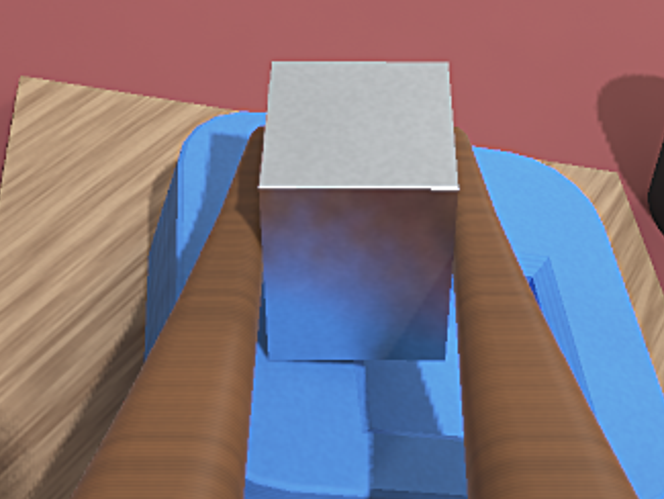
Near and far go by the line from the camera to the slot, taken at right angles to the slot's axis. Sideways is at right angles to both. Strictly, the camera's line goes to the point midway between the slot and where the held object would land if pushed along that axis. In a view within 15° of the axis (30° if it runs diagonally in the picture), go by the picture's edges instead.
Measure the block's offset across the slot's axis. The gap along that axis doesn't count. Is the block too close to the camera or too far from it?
Too close
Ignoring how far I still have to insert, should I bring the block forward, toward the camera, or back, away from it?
I should bring it back.
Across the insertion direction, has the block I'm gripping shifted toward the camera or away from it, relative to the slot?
It has shifted toward the camera.
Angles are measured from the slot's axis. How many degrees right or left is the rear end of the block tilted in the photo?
15° left.
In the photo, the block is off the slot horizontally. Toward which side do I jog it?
The right side
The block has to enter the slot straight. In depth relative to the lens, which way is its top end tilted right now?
Toward the lens
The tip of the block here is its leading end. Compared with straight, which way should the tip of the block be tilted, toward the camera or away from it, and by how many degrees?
Toward the camera, 8°
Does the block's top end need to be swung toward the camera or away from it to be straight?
The top end needs to be swung away from the camera.
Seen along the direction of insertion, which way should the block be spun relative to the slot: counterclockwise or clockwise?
It should be spun counterclockwise.
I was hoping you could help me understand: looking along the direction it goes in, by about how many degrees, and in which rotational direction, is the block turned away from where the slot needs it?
6° clockwise
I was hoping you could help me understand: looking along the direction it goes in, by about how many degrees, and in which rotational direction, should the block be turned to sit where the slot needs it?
6° counterclockwise
